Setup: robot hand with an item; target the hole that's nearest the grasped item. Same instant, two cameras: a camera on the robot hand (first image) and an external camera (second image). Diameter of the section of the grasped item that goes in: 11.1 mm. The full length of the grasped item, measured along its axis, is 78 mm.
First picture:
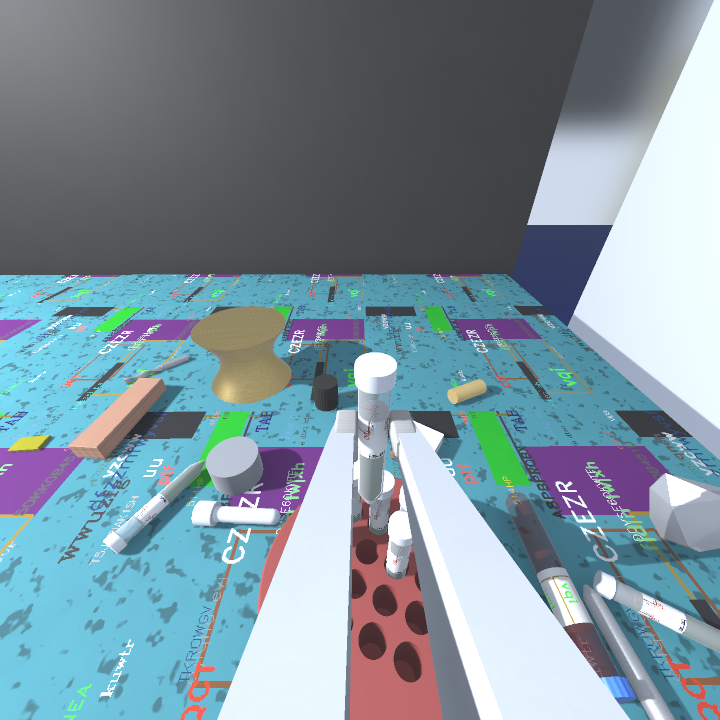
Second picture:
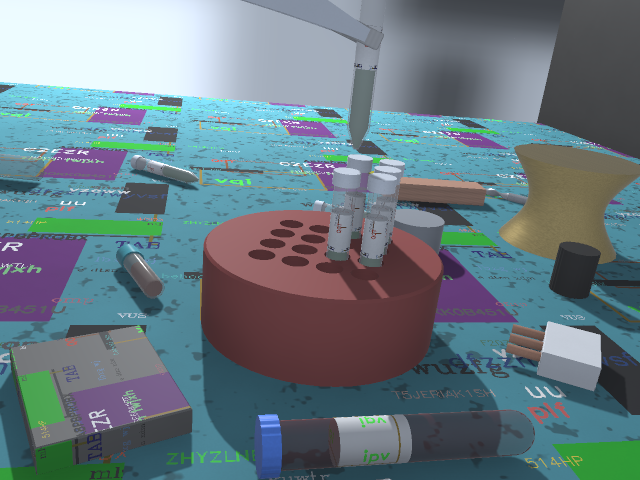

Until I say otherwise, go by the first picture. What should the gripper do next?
It's lined up and straight, so guide it straight in.

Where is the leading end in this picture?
(369, 501)

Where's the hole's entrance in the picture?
(367, 551)

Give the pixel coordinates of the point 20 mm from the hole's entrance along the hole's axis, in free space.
(368, 533)

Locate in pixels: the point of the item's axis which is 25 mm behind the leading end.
(371, 468)

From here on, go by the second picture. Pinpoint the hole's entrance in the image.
(344, 244)

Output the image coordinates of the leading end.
(355, 149)

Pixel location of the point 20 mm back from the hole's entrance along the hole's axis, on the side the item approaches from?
(348, 208)

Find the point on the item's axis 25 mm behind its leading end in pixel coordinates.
(362, 97)

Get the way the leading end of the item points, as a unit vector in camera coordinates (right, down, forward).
[-0.10, 0.93, 0.36]

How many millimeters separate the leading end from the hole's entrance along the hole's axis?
50.8 mm

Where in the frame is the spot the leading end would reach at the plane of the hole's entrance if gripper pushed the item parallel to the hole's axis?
(343, 244)

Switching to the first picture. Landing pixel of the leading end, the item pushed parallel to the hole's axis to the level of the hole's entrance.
(367, 552)
